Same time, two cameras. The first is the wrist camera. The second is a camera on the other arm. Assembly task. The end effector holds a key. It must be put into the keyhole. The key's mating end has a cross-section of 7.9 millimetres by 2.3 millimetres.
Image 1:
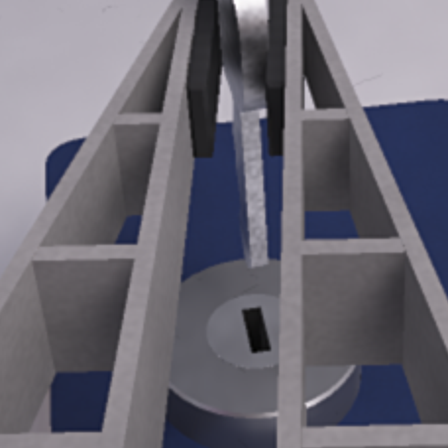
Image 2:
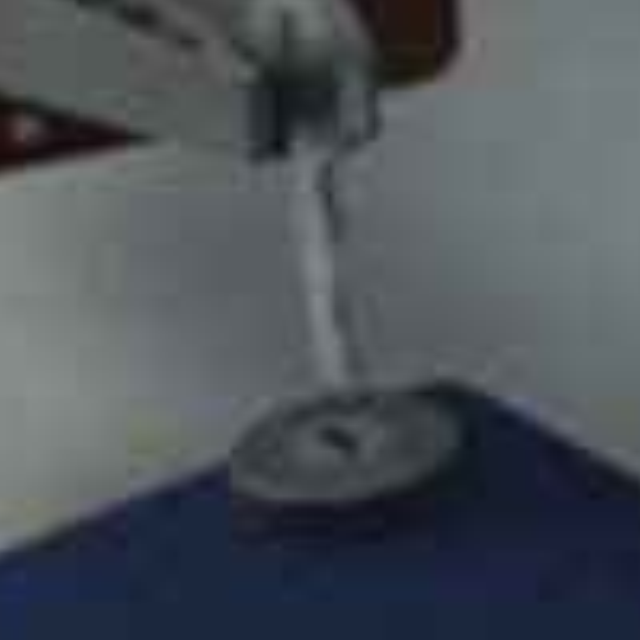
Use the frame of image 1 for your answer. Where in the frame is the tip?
(254, 261)
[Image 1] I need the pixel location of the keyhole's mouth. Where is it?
(256, 329)
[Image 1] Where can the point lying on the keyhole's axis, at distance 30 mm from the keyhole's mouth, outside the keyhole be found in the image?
(255, 154)
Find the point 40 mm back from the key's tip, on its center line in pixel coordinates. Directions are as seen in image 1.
(237, 16)
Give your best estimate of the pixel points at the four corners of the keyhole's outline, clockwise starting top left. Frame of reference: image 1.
(241, 309), (260, 306), (271, 350), (251, 353)
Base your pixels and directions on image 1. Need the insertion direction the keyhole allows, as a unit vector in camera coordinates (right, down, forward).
[-0.02, 0.88, 0.48]
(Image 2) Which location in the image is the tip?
(342, 385)
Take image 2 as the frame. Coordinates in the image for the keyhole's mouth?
(341, 441)
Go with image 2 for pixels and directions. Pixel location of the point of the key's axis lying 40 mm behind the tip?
(305, 71)
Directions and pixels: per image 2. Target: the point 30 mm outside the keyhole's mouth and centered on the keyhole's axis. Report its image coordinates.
(308, 226)
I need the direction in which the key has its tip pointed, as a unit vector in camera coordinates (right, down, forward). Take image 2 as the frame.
[0.14, 0.87, 0.47]
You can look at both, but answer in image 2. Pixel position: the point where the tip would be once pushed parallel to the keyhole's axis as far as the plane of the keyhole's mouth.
(351, 450)
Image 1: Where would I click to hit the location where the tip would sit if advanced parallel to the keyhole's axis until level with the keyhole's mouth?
(254, 312)
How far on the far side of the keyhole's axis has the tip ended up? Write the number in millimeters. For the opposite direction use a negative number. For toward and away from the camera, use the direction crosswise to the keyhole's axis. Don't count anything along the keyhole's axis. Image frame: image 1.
3.4
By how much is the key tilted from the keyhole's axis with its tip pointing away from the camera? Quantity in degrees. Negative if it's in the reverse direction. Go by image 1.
3.0
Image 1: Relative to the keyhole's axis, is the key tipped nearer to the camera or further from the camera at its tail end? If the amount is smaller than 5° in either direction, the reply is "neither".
neither
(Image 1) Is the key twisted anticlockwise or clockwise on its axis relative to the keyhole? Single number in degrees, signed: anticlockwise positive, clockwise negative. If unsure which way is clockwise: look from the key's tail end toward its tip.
2.8
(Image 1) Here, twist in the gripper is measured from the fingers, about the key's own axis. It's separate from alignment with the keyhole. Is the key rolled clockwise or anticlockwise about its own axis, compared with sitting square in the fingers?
Anticlockwise
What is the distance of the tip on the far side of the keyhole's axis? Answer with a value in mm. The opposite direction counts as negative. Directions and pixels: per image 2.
-3.2
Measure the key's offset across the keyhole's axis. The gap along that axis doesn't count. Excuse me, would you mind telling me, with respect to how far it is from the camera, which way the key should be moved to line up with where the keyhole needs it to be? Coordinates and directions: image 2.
Farther from the camera
